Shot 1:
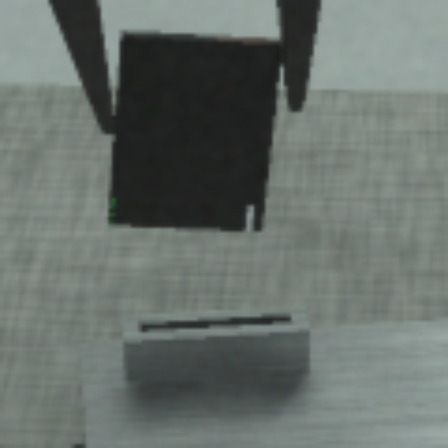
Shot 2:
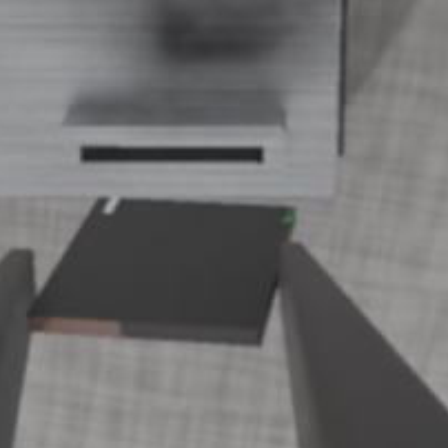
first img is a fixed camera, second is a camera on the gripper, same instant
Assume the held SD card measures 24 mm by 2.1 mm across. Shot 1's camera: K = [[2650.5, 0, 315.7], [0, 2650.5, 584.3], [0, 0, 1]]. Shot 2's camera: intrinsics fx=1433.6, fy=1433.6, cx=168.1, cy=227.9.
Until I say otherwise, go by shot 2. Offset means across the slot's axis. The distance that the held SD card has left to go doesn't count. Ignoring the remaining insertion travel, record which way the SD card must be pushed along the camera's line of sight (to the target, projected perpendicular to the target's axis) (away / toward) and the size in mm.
Away, 0.7 mm
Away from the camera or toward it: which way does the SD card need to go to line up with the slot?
away
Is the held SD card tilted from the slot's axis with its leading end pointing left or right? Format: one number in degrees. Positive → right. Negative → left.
6
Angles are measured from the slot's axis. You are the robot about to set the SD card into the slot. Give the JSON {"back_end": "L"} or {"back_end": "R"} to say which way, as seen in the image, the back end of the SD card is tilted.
{"back_end": "L"}
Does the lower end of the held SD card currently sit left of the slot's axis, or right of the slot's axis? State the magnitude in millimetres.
Right, 4.3 mm
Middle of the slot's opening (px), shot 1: x=215, y=323
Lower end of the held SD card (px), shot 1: x=184, y=226
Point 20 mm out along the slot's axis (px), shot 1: x=212, y=212
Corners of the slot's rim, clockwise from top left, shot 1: x=138, y=323, x=290, y=314, x=292, y=322, x=139, y=331
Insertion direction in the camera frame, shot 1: [0.00, 0.79, 0.61]
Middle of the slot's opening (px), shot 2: x=171, y=154
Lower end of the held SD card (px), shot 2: x=196, y=208
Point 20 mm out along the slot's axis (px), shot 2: x=158, y=214
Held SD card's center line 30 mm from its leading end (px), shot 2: x=145, y=322
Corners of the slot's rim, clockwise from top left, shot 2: x=79, y=145, x=264, y=146, x=264, y=163, x=80, y=163
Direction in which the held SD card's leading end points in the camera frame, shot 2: [0.19, -0.40, 0.90]
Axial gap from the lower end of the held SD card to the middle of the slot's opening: 17.8 mm
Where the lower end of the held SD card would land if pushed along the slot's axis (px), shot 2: x=204, y=155
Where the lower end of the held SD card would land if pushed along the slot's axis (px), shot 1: x=188, y=324
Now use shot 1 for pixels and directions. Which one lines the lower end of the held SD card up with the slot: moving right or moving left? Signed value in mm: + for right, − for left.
4.4
